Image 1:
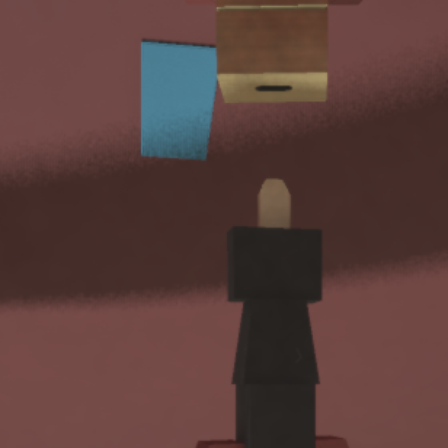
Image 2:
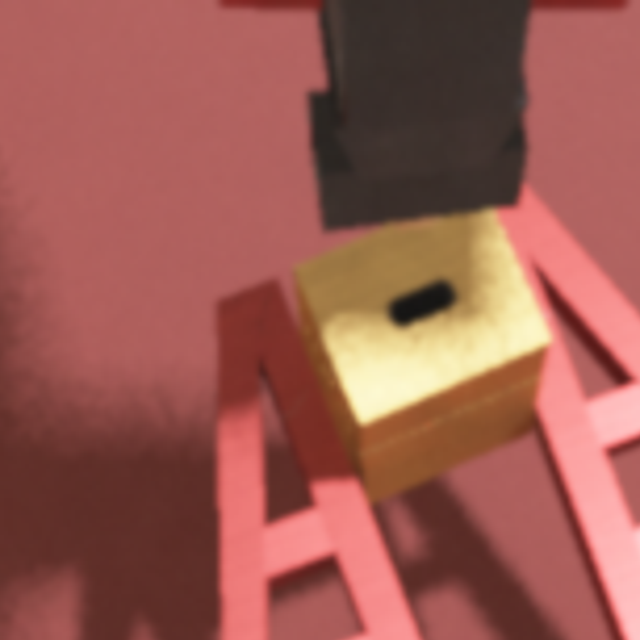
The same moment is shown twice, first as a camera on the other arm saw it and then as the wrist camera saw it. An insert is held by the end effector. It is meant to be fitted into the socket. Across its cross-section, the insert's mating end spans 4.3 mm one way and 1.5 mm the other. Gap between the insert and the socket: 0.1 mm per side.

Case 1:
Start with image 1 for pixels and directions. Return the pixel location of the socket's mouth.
(273, 88)

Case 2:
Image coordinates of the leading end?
(274, 179)

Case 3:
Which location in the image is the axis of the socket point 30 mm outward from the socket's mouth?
(274, 315)

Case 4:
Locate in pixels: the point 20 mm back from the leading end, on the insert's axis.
(274, 328)

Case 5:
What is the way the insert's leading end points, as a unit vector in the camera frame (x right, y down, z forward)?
[0.00, -1.00, -0.05]

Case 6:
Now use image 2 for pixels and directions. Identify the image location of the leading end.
(414, 221)

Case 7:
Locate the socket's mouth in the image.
(422, 303)

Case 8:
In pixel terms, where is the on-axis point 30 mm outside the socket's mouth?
(429, 131)

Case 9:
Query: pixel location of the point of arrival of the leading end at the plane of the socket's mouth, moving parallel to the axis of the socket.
(412, 281)

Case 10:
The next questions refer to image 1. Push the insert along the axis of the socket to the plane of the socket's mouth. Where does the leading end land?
(274, 92)

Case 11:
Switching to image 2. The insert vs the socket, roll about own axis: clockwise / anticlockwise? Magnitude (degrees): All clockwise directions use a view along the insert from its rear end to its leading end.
clockwise, 15.6°

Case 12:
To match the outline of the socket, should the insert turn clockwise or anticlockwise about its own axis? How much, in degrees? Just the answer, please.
anticlockwise, 15.6°

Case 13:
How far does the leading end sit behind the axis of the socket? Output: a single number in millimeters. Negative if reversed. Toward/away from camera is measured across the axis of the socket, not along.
1

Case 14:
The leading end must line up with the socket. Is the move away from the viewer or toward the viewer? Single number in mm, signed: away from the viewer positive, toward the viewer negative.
-1
